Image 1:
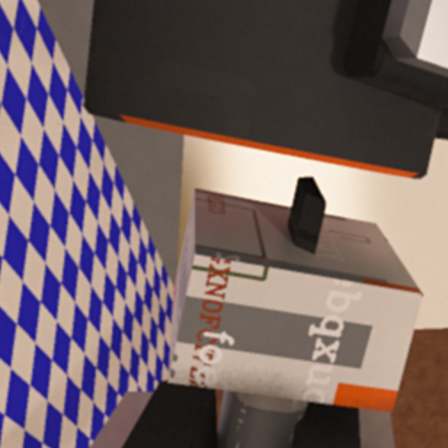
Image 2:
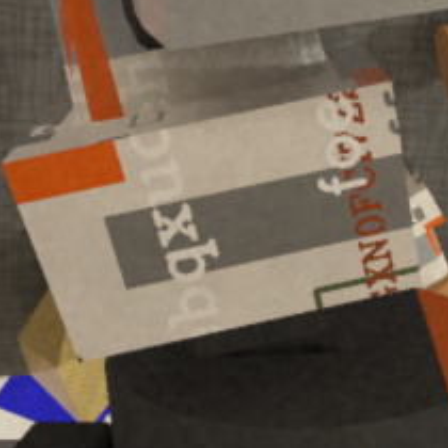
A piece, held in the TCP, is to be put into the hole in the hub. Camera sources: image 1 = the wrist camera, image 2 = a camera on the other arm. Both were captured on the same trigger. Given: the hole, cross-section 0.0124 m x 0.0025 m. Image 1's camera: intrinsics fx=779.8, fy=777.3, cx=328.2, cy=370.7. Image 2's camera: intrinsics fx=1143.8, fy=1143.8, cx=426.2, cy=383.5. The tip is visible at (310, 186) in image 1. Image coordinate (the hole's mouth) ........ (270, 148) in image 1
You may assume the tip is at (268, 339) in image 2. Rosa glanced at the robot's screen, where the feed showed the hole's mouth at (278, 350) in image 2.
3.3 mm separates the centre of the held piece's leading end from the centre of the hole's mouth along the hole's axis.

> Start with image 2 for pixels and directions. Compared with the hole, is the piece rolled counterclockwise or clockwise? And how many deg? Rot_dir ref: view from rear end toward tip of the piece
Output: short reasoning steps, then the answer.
Across its tip, its midline runs from (207, 352) to (328, 325)
Matched to the hole, that would run from (207, 352) to (328, 326)
So it's rolled about 2° counterclockwise
Final answer: Counterclockwise, 2 degrees
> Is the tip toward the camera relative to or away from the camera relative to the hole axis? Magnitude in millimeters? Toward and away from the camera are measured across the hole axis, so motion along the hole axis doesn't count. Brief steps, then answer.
Image 2: tip at (268, 339), hole at (278, 350)
Image 1: tip at (310, 186), hole at (270, 148)
Let g be the gap along the axis, d the offset away from image 2's camera, and s the offset to the right in image 2
s ≈ -0.9 mm
In image 2 it looks 1.0 mm out along the axis: 0.92 g + 0.38 d = 1.0
In image 1 it looks 5.3 mm across the axis (right is positive): -0.99 d + 0.13 s = 5.3
Solving: g = 3.3 mm, d = -5.5 mm
Final answer: Toward, 5.5 mm
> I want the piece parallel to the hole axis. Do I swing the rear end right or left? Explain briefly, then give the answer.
Tip at (268, 339)
20 mm back along its center line: (207, 105)
If it were straight, that would be at (255, 101)
The difference has a component of 47.9 px left
At about 13.0 px/mm, that's 47.9 / 13.0 = 3.7 mm
Its rear end leans asin(3.7 / 20) = 11° that way, so its tip points right
Final answer: Right
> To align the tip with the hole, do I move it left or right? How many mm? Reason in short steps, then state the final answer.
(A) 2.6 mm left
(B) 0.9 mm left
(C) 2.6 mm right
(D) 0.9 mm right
Tip at (268, 339), hole at (278, 350)
Gap along the axis ≈ 3.3 mm
Pushed straight in, it lands at (270, 375)
Its miss has a component of 9.9 px left
Scale that way ≈ 11.39 px/mm
Offset = 9.9 / 11.39 = 0.9 mm
Final answer: D
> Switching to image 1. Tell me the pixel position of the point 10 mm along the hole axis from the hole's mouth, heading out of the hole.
(256, 235)
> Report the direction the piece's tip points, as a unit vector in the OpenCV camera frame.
[0.24, -0.87, -0.43]
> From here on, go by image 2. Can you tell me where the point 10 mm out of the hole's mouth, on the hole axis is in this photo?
(273, 244)
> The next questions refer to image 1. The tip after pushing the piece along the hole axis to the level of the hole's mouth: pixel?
(316, 157)
